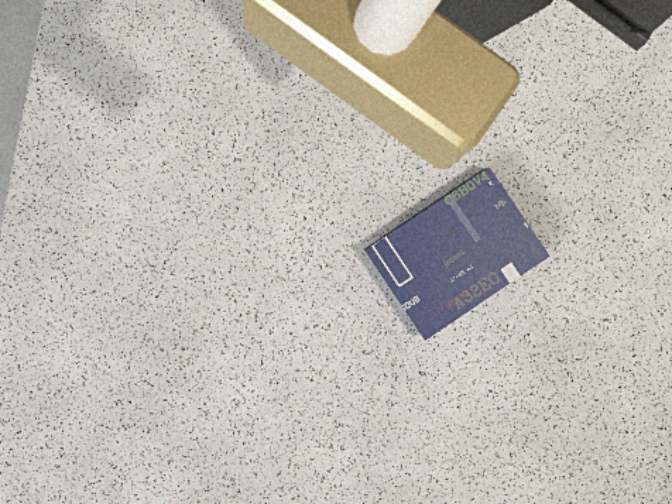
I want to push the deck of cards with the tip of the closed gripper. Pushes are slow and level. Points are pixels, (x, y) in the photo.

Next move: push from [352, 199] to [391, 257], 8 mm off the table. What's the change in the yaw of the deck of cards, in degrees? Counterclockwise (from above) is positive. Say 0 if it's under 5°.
16

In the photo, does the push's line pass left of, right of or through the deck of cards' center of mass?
Left of it

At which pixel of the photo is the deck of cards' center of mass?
[454, 252]
